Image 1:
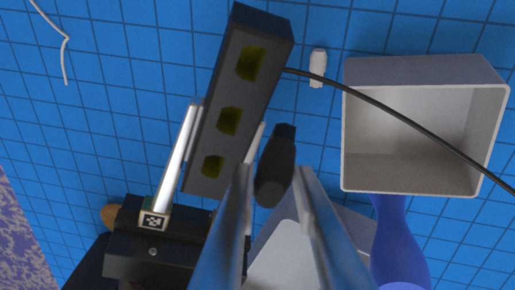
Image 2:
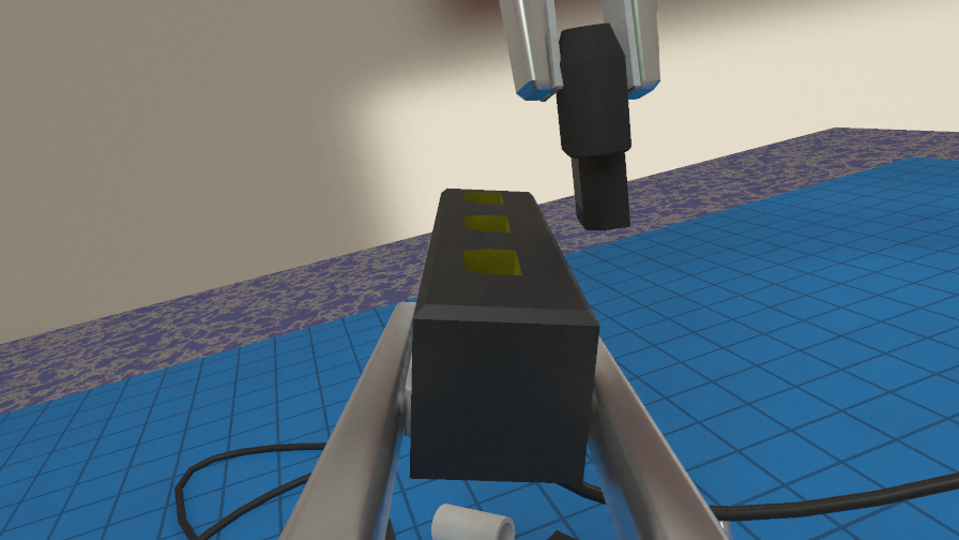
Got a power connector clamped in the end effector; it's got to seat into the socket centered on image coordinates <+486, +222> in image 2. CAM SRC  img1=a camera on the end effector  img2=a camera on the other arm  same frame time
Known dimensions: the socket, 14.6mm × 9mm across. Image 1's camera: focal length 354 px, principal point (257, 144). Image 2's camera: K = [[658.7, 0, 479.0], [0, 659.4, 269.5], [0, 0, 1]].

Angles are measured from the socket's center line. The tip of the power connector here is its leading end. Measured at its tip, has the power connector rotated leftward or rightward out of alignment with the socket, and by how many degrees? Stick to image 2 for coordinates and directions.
Rightward, 11°
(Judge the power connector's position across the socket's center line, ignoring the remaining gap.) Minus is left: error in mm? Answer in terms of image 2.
23.1 mm
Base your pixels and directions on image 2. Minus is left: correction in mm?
-23.1 mm
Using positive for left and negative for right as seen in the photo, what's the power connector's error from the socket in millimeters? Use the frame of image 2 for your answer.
-23.1 mm
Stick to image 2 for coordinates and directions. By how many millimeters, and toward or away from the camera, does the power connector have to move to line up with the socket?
3.3 mm toward the camera.
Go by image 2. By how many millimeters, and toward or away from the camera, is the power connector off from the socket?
3.3 mm away from the camera.
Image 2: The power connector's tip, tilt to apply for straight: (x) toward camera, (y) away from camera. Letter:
x
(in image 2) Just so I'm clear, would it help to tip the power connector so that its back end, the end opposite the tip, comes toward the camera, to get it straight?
No
